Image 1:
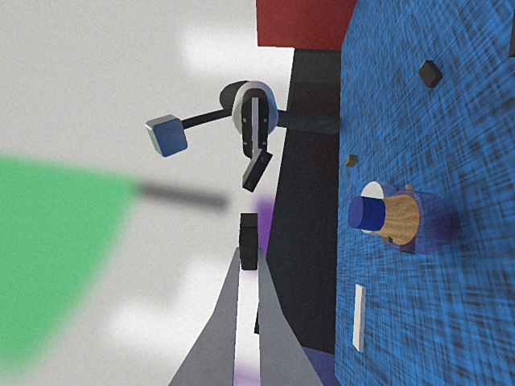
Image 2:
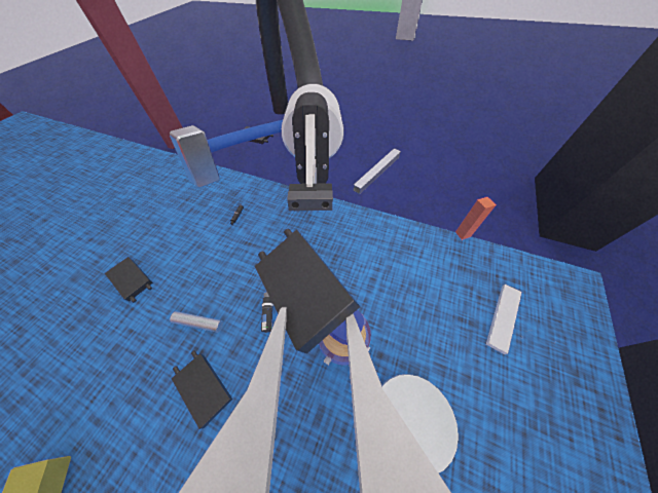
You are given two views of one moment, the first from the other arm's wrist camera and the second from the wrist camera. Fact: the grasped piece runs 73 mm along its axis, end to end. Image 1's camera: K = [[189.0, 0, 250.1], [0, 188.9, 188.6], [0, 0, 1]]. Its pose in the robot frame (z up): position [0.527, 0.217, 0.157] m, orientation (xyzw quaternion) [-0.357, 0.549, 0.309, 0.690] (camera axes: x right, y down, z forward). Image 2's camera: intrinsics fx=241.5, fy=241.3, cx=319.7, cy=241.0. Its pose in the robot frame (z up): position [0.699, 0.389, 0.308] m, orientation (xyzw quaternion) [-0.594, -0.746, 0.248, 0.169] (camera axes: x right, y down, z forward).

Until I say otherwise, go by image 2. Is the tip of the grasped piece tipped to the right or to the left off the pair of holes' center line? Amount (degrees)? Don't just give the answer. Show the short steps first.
Tip at [274, 242]
50 mm back along its center line: [307, 294]
If it were straight, that would be at [261, 307]
The difference has a component of 44.1 px to the right
At about 1.87 px/mm, that's 44.1 / 1.87 = 23.6 mm
Its rear end leans asin(23.6 / 50) = 28° that way, so its tip points to the left
Final answer: left, 28 degrees

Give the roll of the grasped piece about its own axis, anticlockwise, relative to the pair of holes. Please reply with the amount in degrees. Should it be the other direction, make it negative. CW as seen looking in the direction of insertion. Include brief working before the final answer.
Across its tip, its midline runs from [258, 255] to [289, 228]
Matched to the pair of holes, that would run from [254, 249] to [292, 235]
So it's rolled about 29° anticlockwise
Final answer: 29

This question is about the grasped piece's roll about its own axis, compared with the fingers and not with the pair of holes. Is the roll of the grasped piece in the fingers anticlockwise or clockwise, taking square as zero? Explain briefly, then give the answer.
Across its tip, its midline runs from [258, 255] to [289, 228]
Square in the fingers, that would run from [254, 249] to [292, 235]
So it's rolled about 29° anticlockwise
Final answer: anticlockwise

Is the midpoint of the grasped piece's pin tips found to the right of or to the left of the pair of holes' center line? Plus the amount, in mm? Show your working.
Tip at [274, 242], pair of holes at [310, 205]
Gap along the axis ≈ 34.0 mm
Pushed straight in, it lands at [279, 212]
Its miss has a component of 29.4 px to the left
Scale that way ≈ 1.3 px/mm
Offset = 29.4 / 1.3 = 22.6 mm
Final answer: left, 22.6 mm

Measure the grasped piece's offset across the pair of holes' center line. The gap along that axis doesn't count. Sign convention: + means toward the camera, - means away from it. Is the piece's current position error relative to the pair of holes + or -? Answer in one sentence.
The error is -.

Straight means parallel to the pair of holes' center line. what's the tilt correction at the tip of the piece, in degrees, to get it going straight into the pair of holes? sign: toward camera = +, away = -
+9°

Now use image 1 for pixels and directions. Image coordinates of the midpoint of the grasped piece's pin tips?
[258, 173]

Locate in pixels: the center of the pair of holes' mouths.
[249, 228]

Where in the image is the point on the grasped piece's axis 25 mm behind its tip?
[256, 169]

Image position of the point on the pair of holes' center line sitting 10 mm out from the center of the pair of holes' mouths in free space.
[249, 217]

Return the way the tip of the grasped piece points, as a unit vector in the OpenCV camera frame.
[0.03, 0.22, -0.97]

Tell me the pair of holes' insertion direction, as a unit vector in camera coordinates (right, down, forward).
[-0.01, 0.67, -0.74]

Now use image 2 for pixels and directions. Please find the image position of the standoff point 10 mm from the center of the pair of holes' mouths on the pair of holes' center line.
[309, 213]

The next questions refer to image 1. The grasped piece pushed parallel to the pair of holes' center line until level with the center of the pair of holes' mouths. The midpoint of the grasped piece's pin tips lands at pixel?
[259, 205]

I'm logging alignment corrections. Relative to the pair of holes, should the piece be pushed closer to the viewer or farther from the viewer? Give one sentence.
It should be pushed farther from the viewer.
